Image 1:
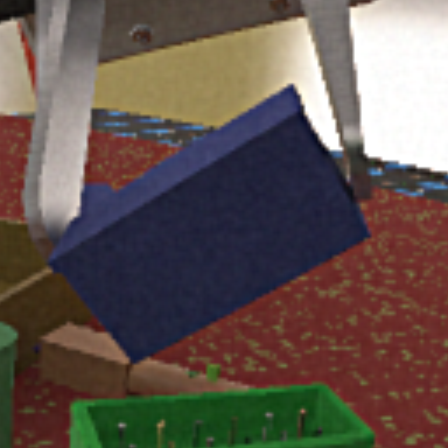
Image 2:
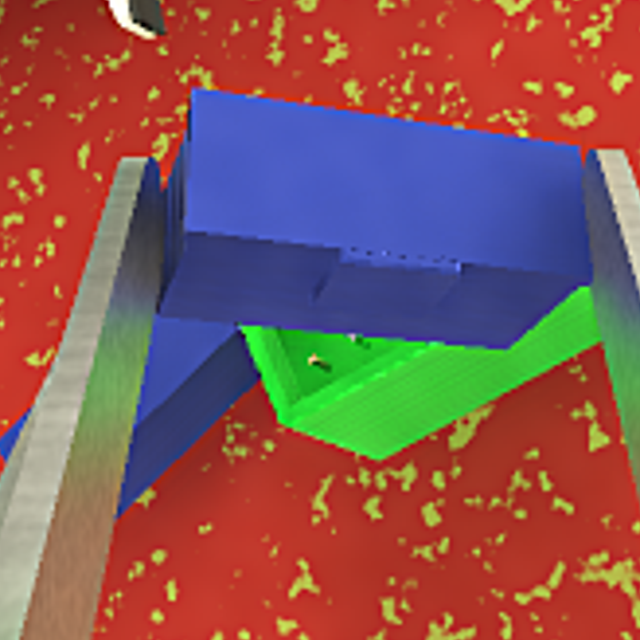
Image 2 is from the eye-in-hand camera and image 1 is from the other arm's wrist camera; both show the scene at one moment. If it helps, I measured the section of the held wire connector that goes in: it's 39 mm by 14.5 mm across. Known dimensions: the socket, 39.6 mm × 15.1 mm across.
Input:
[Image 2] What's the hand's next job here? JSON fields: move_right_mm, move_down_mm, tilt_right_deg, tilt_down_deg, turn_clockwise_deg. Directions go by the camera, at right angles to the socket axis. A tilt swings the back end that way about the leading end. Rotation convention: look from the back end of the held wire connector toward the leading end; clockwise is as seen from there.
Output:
{"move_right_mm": 1.3, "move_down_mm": -4.5, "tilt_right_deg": -36, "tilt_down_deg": 10, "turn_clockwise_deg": -23}

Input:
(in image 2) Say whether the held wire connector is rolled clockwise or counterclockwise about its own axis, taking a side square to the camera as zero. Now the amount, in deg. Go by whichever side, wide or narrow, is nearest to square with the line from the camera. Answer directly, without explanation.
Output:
counterclockwise, 33°
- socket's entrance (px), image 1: (223, 420)
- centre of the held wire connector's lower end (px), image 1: (248, 281)
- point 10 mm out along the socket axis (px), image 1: (230, 360)
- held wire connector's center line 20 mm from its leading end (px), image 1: (172, 172)
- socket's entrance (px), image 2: (400, 279)
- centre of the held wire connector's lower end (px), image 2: (336, 272)
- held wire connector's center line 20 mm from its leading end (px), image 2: (398, 185)
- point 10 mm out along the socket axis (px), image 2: (376, 258)
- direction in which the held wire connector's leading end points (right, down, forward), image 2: [-0.30, 0.51, 0.81]
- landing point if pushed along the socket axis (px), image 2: (391, 315)
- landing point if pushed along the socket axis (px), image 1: (234, 407)
